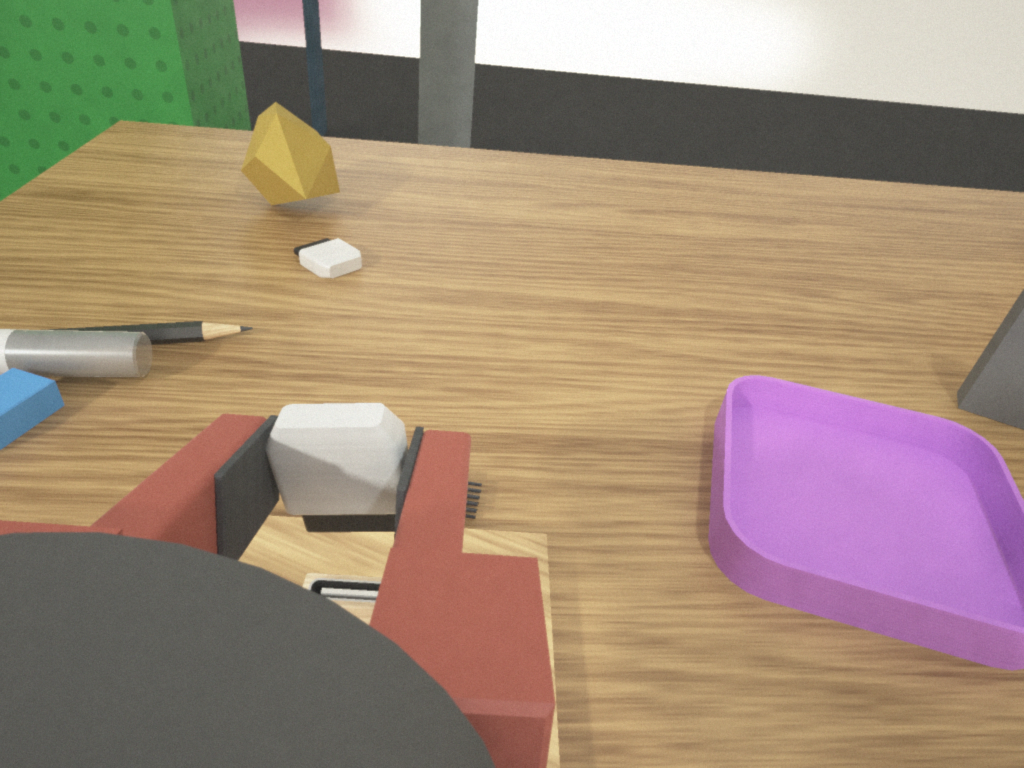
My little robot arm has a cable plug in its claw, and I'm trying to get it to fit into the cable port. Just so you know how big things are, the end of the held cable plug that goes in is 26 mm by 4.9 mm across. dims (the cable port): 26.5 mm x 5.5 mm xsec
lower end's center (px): (357, 525)
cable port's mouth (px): (359, 590)
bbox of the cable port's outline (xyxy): [310, 580, 407, 601]
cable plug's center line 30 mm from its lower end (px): (335, 436)
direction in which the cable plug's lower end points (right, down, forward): [0.03, 0.81, 0.59]
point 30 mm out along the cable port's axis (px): (354, 518)
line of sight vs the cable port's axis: 35°
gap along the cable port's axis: 26 mm
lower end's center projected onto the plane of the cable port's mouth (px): (361, 588)

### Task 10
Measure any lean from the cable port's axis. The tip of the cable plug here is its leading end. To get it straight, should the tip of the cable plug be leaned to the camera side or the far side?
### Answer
Lean it 2° to the far side.

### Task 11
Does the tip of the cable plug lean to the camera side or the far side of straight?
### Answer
It leans to the camera side, by 2°.

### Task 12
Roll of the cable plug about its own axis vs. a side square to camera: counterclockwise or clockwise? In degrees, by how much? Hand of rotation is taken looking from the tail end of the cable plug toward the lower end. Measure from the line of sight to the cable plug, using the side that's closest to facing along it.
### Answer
clockwise, 21°

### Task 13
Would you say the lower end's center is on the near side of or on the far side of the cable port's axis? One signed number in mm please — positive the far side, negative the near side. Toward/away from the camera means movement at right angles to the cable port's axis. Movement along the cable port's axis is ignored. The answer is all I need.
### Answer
1

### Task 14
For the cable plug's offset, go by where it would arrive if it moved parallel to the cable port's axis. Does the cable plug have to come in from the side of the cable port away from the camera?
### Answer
Yes

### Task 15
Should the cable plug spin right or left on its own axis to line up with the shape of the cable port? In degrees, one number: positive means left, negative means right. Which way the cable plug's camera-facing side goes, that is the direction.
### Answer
0
